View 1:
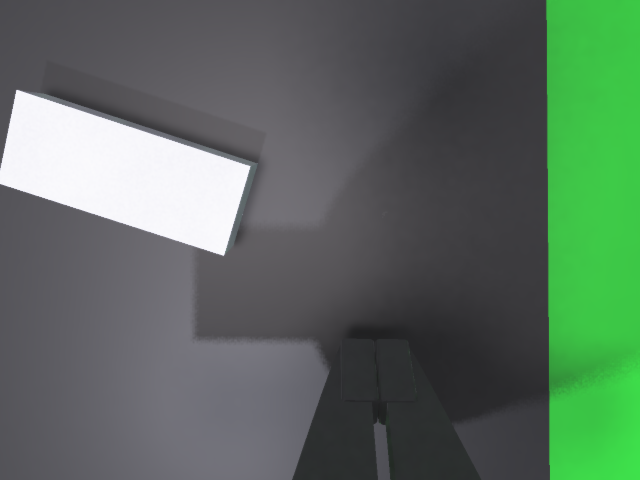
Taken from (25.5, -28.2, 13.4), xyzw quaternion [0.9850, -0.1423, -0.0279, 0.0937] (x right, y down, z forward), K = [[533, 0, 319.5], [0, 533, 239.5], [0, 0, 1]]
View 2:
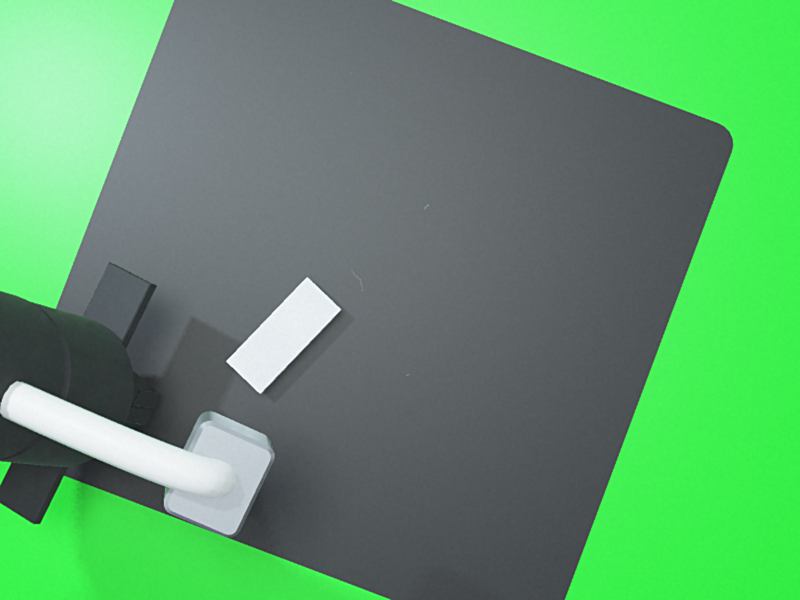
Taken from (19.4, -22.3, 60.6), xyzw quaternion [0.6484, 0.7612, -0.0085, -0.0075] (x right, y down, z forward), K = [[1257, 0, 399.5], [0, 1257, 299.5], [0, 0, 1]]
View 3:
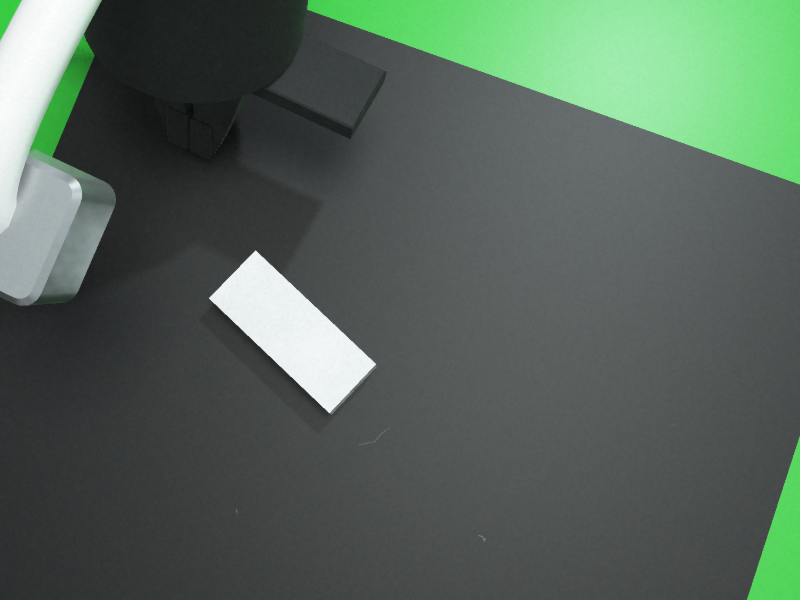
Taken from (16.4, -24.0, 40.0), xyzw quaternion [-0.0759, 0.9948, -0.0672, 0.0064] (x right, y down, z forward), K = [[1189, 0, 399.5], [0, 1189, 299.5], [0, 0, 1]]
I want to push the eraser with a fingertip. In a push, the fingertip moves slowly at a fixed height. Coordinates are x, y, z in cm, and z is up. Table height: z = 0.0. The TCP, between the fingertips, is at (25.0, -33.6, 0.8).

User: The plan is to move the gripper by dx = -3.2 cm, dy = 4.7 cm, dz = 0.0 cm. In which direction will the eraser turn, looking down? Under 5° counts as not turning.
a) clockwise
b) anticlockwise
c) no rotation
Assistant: c
